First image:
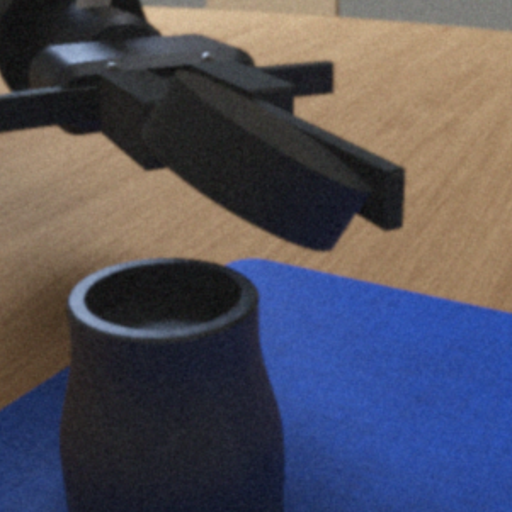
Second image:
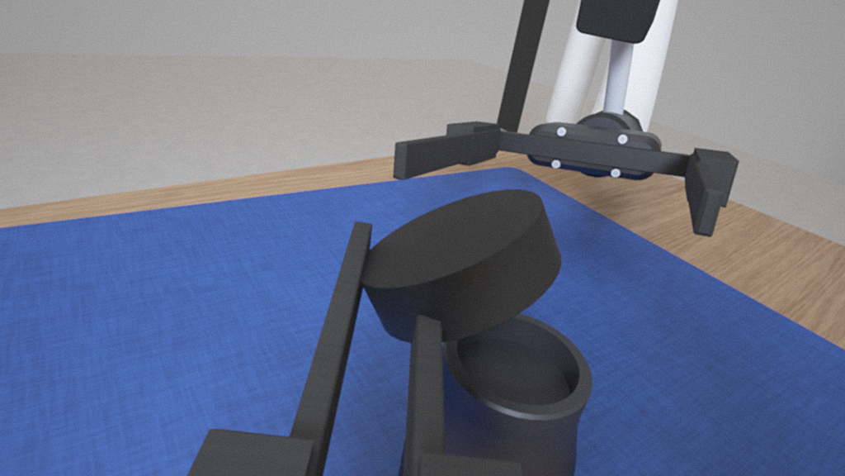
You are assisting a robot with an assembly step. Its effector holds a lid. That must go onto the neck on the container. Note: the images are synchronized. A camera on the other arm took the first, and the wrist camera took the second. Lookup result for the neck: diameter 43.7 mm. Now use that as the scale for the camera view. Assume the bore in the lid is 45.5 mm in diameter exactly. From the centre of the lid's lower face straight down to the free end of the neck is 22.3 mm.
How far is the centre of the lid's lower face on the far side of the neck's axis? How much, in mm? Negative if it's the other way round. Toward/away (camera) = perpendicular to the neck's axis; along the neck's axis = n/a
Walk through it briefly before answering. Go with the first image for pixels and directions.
The first image: lower end at (238, 188), neck at (162, 293)
The second image: lower end at (468, 284), neck at (517, 356)
Let g be the gap along the axis, d the offset away from the first image's camera, and s the offset to the right in the first image
s ≈ 17.7 mm
In the first image it looks 22.5 mm out along the axis: 0.91 g + 0.42 d - 0.02 s = 22.5
In the second image it looks 13.2 mm out along the axis: 0.77 g - 0.64 d + 0.01 s = 13.2
Solving: g = 22.2 mm, d = 6.3 mm
Final answer: 6.3
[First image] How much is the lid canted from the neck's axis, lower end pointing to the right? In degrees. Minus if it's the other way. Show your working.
Lower end at (238, 188)
10 mm back along its center line: (261, 151)
If it were straight, that would be at (237, 145)
The difference has a component of 24.0 px to the right
At about 4.53 px/mm, that's 24.0 / 4.53 = 5.3 mm
Its top leans asin(5.3 / 10) = 32° that way, so its lower end points to the left
Final answer: -32
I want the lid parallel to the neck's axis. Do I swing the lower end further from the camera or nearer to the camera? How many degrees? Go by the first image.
Further, 4 degrees
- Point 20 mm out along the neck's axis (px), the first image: (158, 210)
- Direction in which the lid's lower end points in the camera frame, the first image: [-0.52, 0.83, 0.20]
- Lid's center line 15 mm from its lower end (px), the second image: (447, 235)
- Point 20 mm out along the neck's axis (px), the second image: (535, 301)
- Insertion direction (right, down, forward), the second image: [-0.14, 0.86, 0.49]
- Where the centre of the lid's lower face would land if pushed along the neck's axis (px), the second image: (453, 347)
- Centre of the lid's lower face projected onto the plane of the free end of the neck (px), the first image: (239, 279)
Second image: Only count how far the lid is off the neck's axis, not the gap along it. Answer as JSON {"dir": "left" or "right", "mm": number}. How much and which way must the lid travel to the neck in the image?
{"dir": "right", "mm": 18.2}
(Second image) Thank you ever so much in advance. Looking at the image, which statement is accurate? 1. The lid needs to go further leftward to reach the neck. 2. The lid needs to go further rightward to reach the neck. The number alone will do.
2
